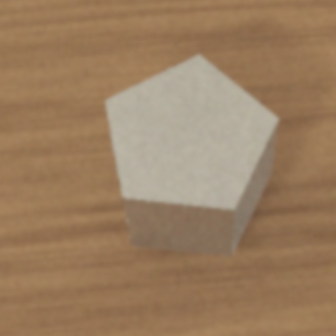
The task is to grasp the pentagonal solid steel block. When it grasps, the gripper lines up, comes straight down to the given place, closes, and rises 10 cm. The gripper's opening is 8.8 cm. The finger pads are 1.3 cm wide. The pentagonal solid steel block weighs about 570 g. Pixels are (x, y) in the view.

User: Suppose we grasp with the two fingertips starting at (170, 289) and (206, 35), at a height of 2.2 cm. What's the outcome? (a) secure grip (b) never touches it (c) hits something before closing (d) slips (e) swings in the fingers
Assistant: a
